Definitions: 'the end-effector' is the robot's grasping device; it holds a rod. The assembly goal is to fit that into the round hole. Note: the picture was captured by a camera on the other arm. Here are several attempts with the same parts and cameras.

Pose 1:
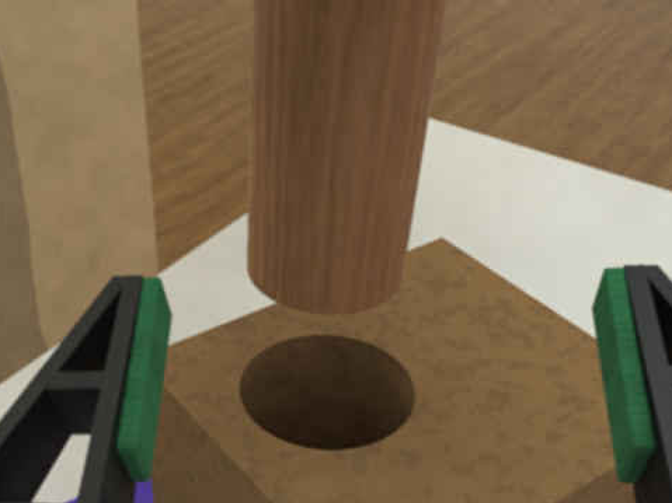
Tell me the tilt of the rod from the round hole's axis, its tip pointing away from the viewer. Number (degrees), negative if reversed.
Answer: 0
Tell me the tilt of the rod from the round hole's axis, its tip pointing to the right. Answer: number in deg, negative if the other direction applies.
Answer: -1
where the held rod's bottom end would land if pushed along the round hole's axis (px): [318, 372]
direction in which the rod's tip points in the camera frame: [-0.04, 0.73, 0.68]
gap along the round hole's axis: 23.6 mm

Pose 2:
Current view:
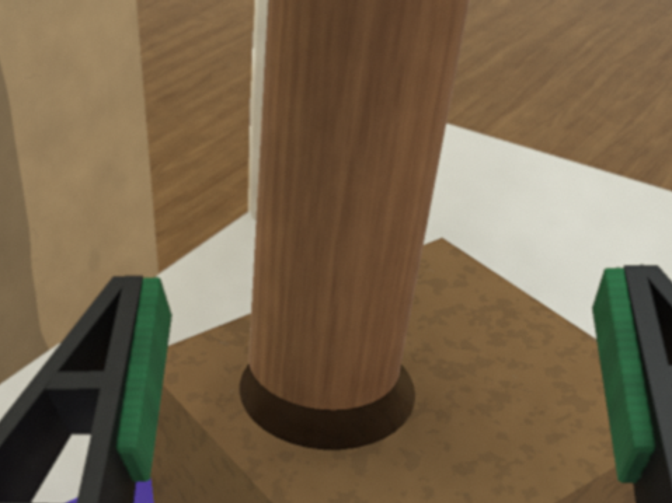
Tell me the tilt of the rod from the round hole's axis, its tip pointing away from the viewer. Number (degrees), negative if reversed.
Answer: -2
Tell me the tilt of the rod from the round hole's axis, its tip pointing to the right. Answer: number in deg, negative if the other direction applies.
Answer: -2
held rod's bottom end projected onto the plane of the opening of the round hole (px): [321, 395]
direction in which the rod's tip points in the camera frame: [-0.06, 0.75, 0.66]
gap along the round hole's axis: 8.4 mm

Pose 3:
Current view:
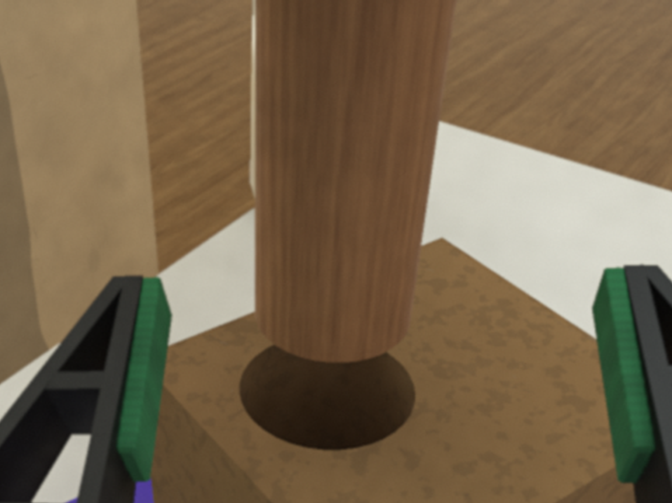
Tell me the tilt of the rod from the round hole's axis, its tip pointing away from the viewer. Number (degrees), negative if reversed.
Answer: 0
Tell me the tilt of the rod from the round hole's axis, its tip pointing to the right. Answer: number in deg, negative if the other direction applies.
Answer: 0
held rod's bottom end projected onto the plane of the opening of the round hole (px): [327, 388]
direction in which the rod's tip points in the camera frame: [-0.02, 0.73, 0.68]
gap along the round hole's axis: 17.3 mm

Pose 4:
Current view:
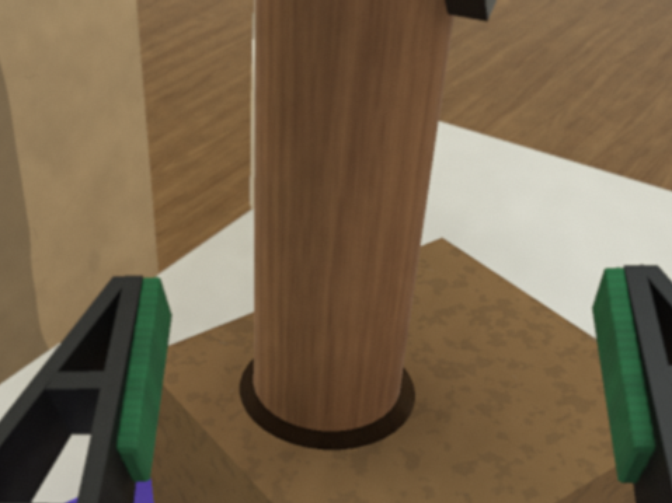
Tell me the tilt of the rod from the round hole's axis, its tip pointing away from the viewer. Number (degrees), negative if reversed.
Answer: 0
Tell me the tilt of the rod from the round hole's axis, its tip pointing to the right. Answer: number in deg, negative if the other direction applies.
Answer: 0
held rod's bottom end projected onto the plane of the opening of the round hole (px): [326, 388]
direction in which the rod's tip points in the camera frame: [-0.02, 0.73, 0.68]
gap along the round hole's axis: 2.1 mm

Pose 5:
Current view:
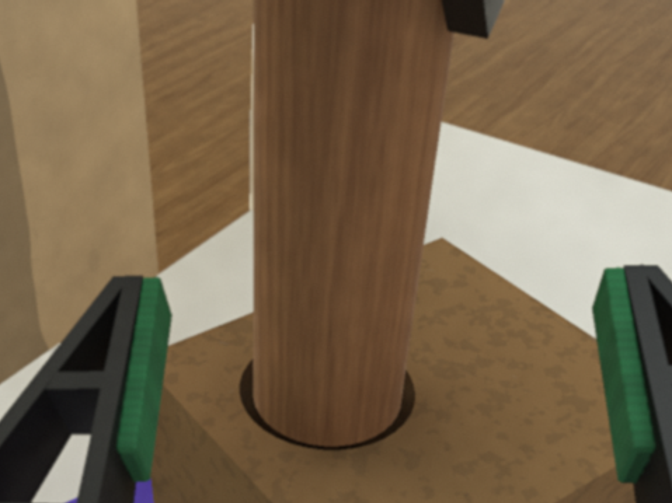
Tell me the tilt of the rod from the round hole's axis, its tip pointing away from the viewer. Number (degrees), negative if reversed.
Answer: 0
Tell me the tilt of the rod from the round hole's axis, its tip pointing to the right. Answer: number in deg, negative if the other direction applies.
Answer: 0
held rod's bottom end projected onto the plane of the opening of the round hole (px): [326, 398]
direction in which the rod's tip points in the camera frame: [-0.02, 0.73, 0.68]
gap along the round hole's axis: 0.9 mm
